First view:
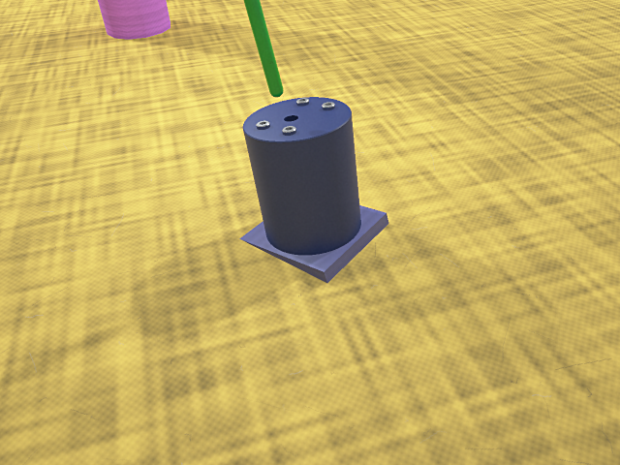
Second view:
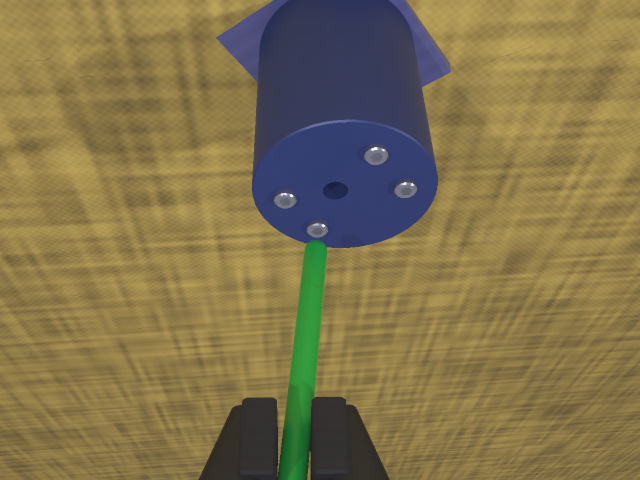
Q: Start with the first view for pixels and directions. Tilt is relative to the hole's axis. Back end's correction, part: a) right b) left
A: a
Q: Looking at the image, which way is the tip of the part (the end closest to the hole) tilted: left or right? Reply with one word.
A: right
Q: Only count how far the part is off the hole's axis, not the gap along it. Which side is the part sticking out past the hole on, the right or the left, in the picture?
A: left
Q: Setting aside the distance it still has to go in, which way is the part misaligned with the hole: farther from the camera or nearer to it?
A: Nearer
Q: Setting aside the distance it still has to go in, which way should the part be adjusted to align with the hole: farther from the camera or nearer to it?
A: Farther
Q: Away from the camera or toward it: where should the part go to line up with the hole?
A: Away from it
